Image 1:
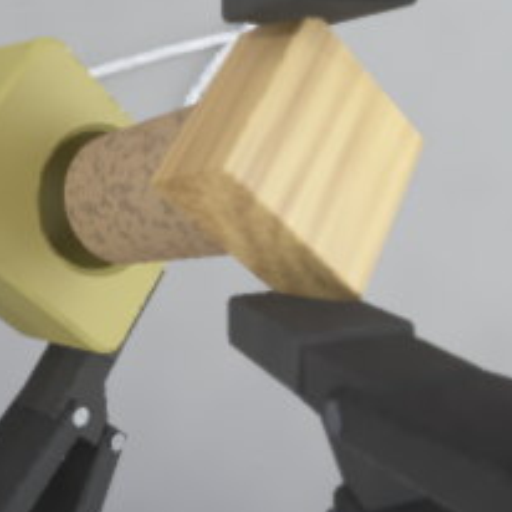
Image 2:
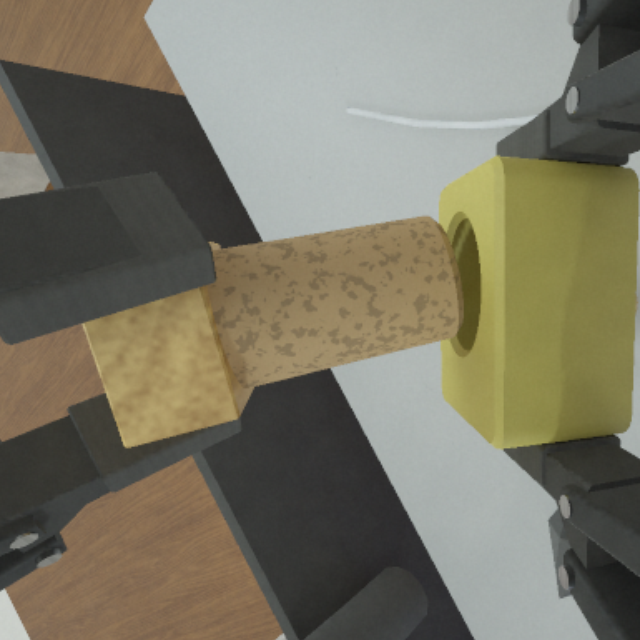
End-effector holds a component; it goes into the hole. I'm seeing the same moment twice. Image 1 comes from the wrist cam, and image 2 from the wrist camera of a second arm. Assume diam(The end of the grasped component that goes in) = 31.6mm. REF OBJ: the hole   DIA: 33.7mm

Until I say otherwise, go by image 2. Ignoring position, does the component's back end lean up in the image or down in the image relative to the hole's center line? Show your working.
Leading end at [446, 276]
50 mm back along its center line: [234, 319]
If it were straight, that would be at [227, 276]
The difference has a component of 43.1 px down in the image
At about 4.47 px/mm, that's 43.1 / 4.47 = 9.6 mm
Its back end leans asin(9.6 / 50) = 11° that way, so its leading end points up in the image
Final answer: Down
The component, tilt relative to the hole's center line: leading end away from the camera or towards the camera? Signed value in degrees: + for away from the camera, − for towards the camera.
-1
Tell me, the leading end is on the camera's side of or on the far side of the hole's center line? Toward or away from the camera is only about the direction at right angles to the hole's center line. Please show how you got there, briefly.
Image 2: leading end at [446, 276], hole at [458, 285]
Image 1: leading end at [121, 199], hole at [103, 200]
Let g be the gap along the axis, d the offset away from image 2's camera, and s the offset downward in image 2
s ≈ -2.4 mm
In image 2 it looks 3.3 mm out along the axis: 0.96 g + 0.27 d = 3.3
In image 1 it looks -0.3 mm across the axis (down is positive): -0.81 d - 0.58 s = -0.3
Solving: g = 2.8 mm, d = 2.1 mm
Final answer: Far side
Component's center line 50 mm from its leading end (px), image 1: [256, 169]
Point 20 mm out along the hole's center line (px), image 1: [159, 201]
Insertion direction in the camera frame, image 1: [-0.77, -0.02, 0.64]
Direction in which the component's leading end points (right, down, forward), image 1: [-0.66, 0.10, 0.75]
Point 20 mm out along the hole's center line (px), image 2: [379, 286]
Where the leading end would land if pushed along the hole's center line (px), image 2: [456, 276]
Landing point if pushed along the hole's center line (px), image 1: [113, 199]
